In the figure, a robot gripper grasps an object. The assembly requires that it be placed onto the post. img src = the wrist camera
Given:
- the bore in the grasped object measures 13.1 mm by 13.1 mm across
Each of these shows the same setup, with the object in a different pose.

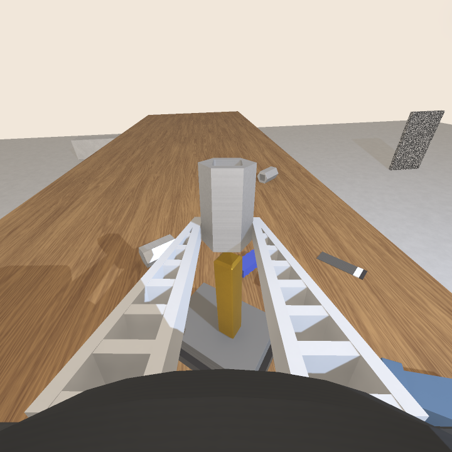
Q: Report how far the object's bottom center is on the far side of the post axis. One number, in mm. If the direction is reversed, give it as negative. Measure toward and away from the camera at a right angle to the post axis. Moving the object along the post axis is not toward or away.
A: -3.3
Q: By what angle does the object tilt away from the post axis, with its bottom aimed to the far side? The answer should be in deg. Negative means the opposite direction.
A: -6.5
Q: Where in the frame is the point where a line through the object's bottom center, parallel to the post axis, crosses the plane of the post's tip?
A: (227, 261)
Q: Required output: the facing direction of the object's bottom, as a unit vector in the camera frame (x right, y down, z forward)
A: [0.00, 0.89, 0.45]

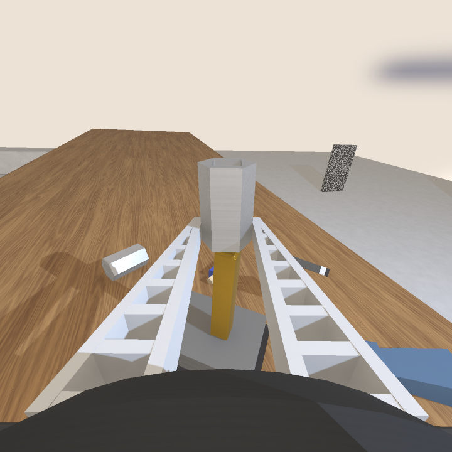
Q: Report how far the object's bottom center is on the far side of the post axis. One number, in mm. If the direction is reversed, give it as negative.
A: -5.7
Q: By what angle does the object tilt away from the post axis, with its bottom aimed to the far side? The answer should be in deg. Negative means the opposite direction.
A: -0.9
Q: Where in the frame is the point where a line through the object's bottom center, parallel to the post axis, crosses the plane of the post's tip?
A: (225, 254)
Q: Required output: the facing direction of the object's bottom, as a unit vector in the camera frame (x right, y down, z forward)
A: [0.00, 0.89, 0.45]

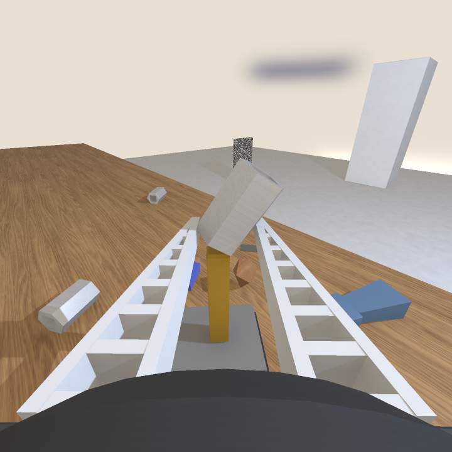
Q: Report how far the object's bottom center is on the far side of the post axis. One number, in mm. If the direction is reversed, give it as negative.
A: -3.5
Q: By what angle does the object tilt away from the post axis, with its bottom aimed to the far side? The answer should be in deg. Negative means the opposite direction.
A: -0.1
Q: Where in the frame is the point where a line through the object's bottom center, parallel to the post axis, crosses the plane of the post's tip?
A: (217, 253)
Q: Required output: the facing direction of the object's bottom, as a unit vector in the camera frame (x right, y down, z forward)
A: [-0.54, 0.76, 0.36]

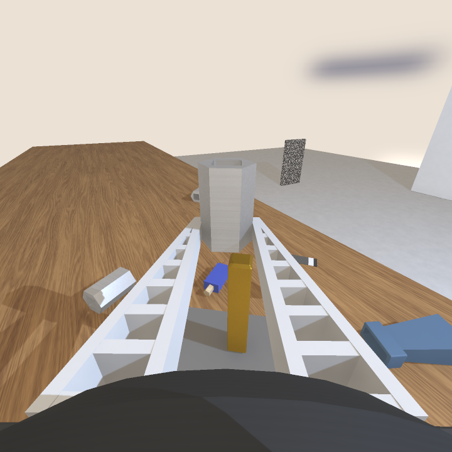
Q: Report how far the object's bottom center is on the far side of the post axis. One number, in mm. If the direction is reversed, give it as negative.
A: +1.6
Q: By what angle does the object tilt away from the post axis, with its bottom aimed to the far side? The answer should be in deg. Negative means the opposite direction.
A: 0.0
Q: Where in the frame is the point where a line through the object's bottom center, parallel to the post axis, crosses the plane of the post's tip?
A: (226, 256)
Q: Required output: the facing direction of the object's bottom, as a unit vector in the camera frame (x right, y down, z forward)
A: [0.00, 0.89, 0.45]
